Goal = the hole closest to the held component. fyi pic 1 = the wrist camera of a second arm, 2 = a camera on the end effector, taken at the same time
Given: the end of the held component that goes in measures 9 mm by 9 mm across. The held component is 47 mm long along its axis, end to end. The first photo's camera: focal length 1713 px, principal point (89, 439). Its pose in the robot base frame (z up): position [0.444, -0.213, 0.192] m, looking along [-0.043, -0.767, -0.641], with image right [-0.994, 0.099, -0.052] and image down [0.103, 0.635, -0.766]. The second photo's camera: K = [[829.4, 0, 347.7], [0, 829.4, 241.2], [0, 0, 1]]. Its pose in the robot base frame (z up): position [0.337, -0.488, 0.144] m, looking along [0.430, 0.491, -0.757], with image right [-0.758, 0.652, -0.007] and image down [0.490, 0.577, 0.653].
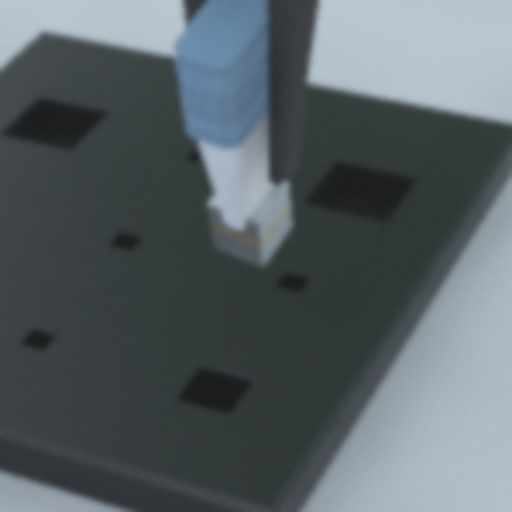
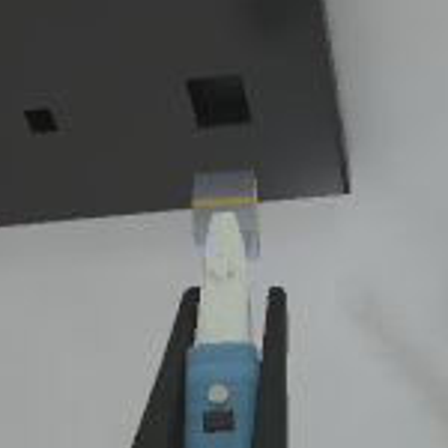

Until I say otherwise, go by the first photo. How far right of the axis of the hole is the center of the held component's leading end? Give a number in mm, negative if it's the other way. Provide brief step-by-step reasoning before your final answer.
Tip at (253, 238), hole at (214, 388)
Gap along the axis ≈ 30.7 mm
Pushed straight in, it lands at (251, 389)
Its miss has a component of 37.1 px right
Scale that way ≈ 5.84 px/mm
Offset = 37.1 / 5.84 = 6.4 mm
Final answer: +6.4
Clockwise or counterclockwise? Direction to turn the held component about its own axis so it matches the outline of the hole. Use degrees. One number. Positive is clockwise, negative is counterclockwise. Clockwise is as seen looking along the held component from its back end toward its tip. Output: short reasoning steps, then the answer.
Across its tip, its midline runs from (230, 229) to (276, 247)
Matched to the hole, that would run from (228, 231) to (278, 245)
So it's rolled about 7° clockwise
Final answer: -7
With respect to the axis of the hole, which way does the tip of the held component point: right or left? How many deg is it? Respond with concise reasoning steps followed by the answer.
Tip at (253, 238)
30 mm back along its center line: (238, 107)
If it were straight, that would be at (255, 68)
The difference has a component of 16.8 px left
At about 6.82 px/mm, that's 16.8 / 6.82 = 2.5 mm
Its back end leans asin(2.5 / 30) = 5° that way, so its tip points right
Final answer: 5 degrees right
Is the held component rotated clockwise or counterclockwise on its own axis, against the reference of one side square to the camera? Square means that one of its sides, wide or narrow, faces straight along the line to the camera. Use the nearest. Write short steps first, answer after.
Across its tip, its midline runs from (230, 229) to (276, 247)
Square to the camera, that would run from (226, 241) to (280, 235)
So it's rolled about 35° clockwise
Final answer: clockwise
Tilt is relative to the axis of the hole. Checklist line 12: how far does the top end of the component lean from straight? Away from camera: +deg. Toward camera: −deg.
-17°
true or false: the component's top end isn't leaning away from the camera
true
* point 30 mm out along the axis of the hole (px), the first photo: (213, 242)
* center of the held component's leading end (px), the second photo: (227, 187)
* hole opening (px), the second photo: (218, 102)
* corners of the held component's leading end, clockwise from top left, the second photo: (195, 172), (252, 169), (256, 201), (203, 204)
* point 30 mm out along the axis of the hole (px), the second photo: (195, 200)
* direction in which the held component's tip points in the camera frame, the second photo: [-0.08, -0.85, 0.53]
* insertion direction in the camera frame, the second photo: [0.01, -0.65, 0.76]
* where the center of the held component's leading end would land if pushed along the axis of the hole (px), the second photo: (246, 87)
